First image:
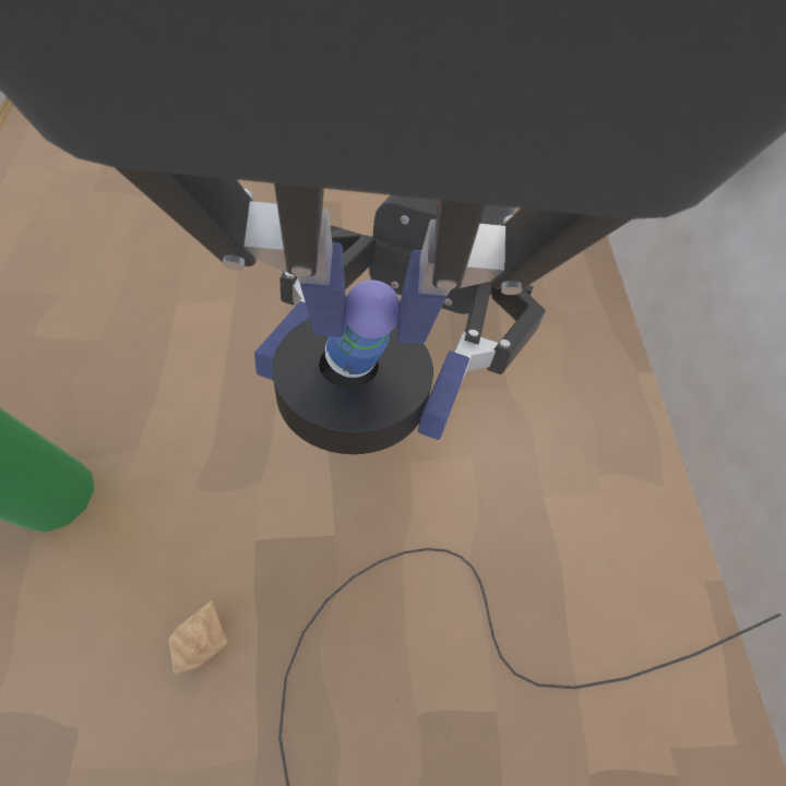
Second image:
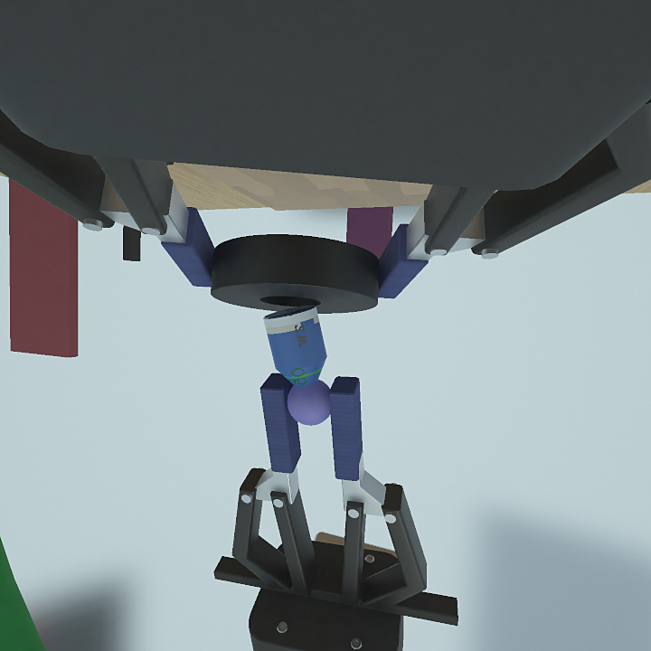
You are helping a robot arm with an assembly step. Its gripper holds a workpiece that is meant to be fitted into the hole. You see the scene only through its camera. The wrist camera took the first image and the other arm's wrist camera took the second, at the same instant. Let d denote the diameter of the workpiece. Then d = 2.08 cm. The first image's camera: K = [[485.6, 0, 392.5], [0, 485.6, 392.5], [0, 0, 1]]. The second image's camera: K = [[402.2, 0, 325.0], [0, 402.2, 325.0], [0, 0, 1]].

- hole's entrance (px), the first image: (348, 364)
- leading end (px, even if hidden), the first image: (351, 353)
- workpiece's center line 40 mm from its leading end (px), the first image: (374, 305)
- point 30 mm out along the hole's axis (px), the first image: (350, 307)
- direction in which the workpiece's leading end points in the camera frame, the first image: [-0.26, 0.30, 0.92]
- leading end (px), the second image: (289, 311)
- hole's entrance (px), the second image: (290, 301)
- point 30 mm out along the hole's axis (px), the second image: (286, 379)
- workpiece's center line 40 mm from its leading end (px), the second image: (312, 408)
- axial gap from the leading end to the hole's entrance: 4.0 mm
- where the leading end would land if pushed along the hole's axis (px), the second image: (289, 300)
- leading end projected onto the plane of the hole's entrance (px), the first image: (350, 359)
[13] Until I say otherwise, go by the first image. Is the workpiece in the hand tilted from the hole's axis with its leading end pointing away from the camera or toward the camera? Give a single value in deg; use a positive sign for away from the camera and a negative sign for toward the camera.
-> +19
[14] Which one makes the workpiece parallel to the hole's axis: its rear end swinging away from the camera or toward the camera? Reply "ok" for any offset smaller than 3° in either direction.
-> away
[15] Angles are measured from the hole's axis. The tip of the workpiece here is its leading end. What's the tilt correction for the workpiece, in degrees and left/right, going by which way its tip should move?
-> 10° right
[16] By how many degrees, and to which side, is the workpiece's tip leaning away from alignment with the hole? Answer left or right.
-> 10 degrees, left
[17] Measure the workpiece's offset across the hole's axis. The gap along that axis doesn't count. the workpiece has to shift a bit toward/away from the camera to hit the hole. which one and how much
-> toward, 2.5 mm
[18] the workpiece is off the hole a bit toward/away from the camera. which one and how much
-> away, 2.5 mm
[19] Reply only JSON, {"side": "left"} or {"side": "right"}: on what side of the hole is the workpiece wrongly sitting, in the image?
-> {"side": "right"}
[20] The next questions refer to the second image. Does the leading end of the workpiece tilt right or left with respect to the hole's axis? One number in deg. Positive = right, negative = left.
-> -16
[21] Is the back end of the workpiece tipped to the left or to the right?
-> right
